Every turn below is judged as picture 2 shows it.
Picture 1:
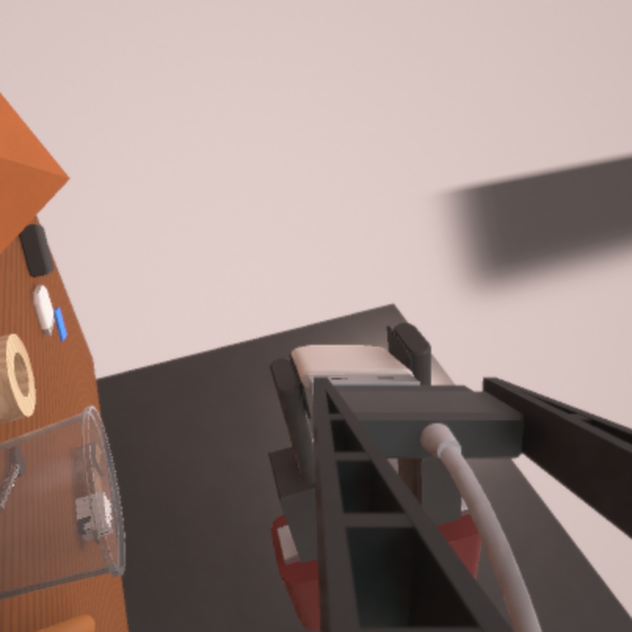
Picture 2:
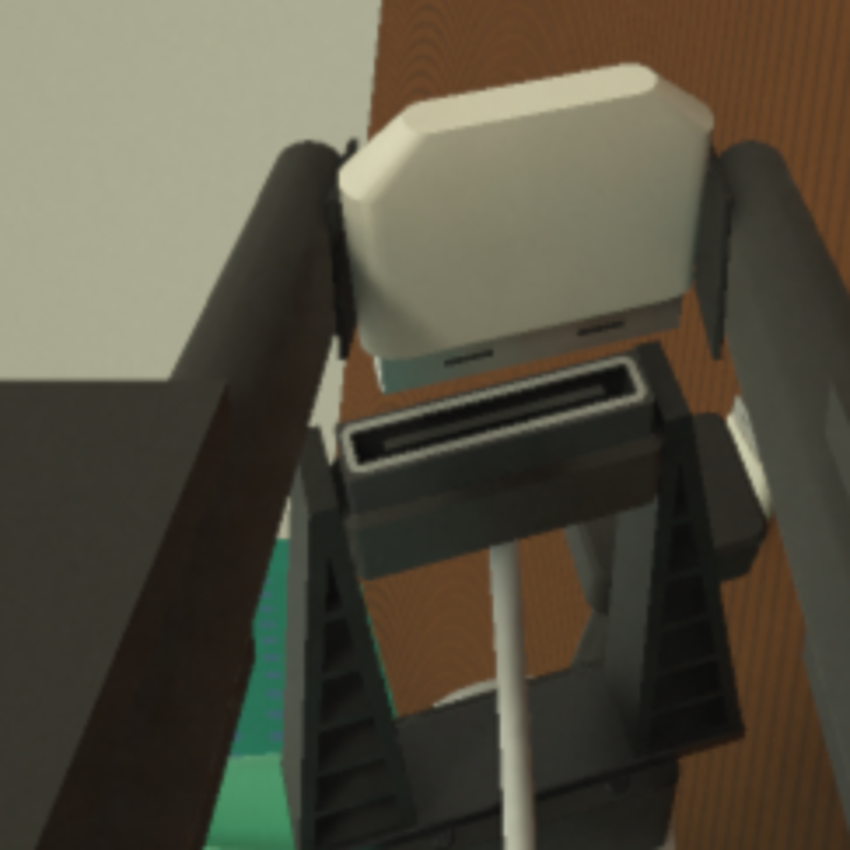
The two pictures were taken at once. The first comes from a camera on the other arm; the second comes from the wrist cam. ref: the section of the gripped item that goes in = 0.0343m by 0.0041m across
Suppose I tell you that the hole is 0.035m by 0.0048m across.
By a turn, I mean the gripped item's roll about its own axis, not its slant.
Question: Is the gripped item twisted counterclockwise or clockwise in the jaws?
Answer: counterclockwise

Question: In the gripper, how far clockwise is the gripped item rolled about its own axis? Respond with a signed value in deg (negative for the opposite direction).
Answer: -17
